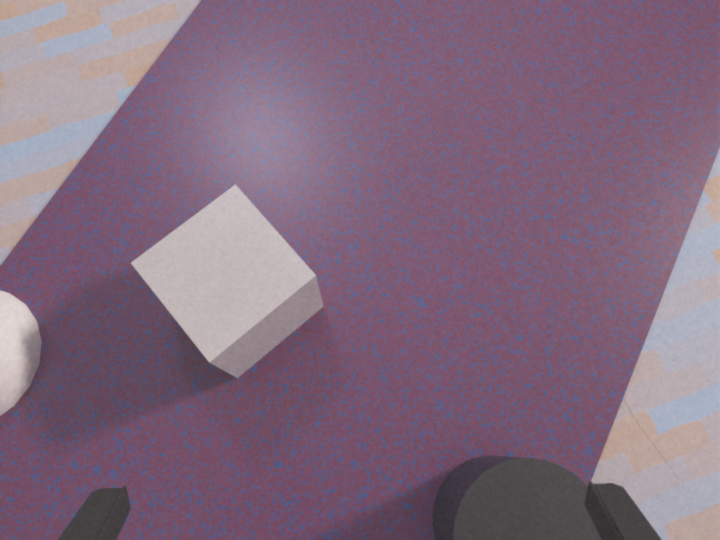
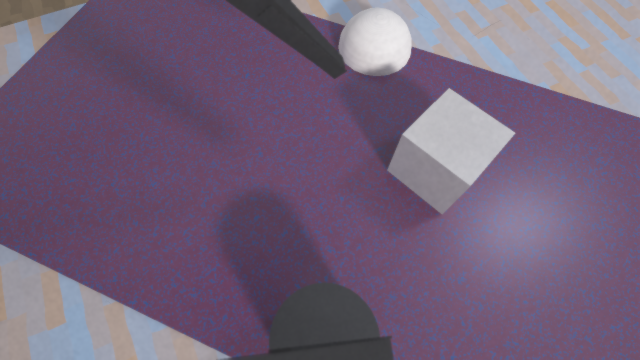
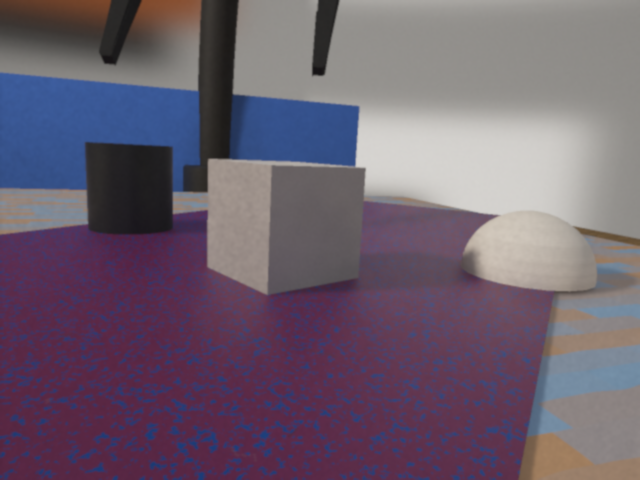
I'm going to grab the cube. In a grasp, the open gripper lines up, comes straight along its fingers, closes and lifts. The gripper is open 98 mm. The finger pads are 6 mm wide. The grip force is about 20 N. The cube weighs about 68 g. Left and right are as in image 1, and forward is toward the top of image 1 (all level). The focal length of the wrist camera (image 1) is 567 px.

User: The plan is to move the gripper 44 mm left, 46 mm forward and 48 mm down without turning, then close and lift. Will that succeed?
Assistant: No

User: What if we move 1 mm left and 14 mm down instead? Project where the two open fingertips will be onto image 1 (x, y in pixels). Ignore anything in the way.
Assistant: [145, 492] and [557, 488]

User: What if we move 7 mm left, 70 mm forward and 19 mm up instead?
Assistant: [103, 157] and [552, 154]
